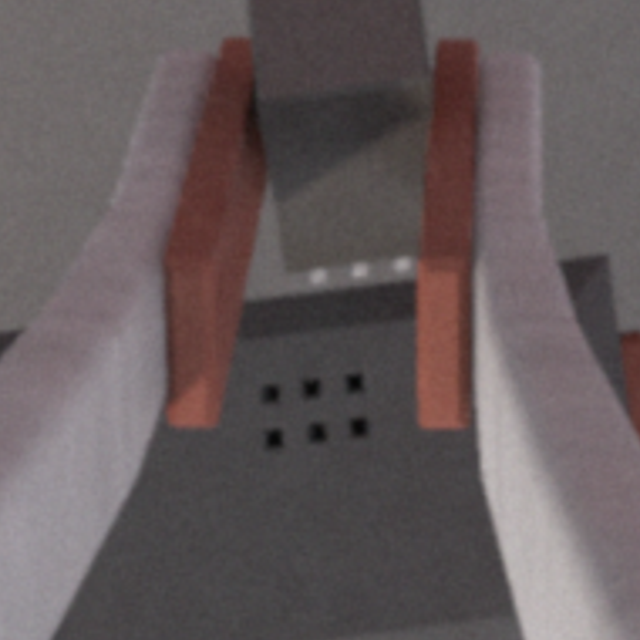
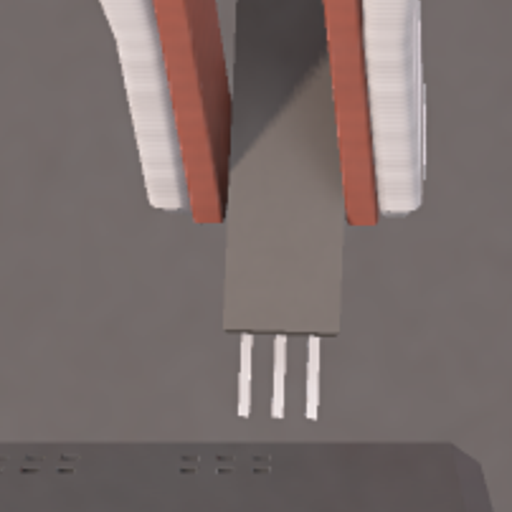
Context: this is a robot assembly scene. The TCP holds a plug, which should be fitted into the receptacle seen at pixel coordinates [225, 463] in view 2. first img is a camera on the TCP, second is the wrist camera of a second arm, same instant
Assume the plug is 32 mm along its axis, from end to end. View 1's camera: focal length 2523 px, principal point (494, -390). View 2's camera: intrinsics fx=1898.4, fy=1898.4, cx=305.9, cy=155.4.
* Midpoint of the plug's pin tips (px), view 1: (358, 249)
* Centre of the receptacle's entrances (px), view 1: (314, 409)
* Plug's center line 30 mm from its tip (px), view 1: (340, 54)
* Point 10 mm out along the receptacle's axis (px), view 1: (304, 406)
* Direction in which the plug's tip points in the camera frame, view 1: [-0.02, 0.54, 0.84]
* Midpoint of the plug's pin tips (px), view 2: (277, 416)
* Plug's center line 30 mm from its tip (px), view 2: (293, 20)
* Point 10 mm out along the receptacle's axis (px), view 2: (224, 326)
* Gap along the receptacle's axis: 0.6 mm
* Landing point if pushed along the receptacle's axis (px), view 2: (277, 424)
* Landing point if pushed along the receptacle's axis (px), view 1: (358, 250)
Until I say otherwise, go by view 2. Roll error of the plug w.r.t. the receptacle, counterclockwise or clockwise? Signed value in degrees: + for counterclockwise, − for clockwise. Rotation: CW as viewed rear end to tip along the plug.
1.0
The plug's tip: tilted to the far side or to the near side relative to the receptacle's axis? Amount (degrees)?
Near side, 14.1°
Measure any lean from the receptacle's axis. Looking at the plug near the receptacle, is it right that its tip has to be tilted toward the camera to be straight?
No
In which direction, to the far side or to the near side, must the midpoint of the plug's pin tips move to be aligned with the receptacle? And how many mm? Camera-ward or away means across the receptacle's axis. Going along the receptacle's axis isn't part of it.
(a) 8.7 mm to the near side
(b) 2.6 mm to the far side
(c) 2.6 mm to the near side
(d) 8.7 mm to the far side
a
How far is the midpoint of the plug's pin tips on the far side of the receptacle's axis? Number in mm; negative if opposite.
8.7
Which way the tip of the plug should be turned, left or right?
It should be turned to the right.
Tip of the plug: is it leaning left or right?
Left.
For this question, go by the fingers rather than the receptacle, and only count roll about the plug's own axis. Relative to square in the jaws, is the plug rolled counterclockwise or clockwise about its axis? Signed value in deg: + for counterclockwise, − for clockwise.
9.0
